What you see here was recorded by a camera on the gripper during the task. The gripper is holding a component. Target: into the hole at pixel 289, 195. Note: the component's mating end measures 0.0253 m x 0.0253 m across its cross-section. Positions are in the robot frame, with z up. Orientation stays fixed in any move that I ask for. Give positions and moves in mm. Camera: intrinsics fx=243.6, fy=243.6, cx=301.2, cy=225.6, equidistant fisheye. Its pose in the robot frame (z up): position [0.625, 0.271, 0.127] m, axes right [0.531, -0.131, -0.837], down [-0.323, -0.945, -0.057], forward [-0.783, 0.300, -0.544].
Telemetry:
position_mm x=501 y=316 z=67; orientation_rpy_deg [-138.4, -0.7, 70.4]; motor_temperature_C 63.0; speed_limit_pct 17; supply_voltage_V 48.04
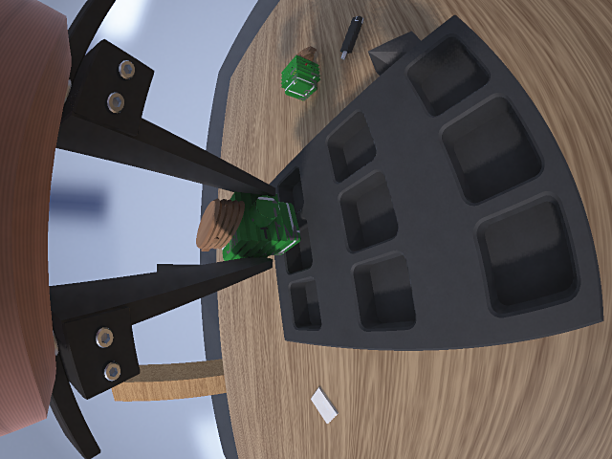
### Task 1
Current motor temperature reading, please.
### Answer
63.0 C
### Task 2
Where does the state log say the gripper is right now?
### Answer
x=501 y=316 z=67
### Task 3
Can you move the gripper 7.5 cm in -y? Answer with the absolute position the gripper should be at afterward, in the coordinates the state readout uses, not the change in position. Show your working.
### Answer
Now at x=501 y=316 z=67
Move by x=0 y=-75 z=0
x: 501 + 0 = 501
y: 316 - 75 = 241
z: 67 + 0 = 67
Answer: x=501 y=241 z=67
